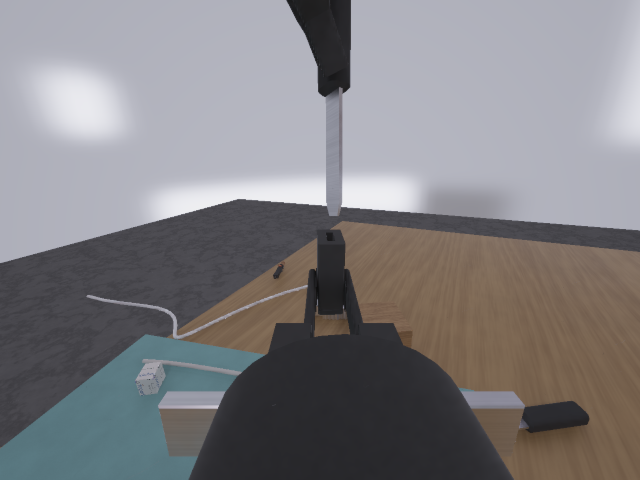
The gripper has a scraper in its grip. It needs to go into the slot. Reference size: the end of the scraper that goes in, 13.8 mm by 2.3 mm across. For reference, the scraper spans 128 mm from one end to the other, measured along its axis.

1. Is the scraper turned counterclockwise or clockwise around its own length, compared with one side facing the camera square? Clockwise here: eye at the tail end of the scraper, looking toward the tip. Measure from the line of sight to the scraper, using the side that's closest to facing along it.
counterclockwise
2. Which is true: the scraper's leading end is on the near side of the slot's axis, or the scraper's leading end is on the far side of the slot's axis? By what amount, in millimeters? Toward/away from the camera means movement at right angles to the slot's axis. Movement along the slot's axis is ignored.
near side, 1 mm
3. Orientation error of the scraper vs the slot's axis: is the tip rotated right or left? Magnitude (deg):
right, 1°
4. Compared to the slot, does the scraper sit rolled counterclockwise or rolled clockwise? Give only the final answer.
counterclockwise
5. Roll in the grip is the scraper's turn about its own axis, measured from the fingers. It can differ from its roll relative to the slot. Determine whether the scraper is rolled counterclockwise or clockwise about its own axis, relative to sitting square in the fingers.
counterclockwise
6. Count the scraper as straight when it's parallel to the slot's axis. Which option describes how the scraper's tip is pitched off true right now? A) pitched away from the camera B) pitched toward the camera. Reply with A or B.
B
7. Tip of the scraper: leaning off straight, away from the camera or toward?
Toward
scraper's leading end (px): (334, 216)
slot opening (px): (330, 236)
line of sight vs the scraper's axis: 90°
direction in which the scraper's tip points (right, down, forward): [0.01, 1.00, 0.09]
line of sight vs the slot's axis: 70°
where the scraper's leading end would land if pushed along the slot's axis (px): (333, 237)
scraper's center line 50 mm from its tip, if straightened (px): (336, 123)
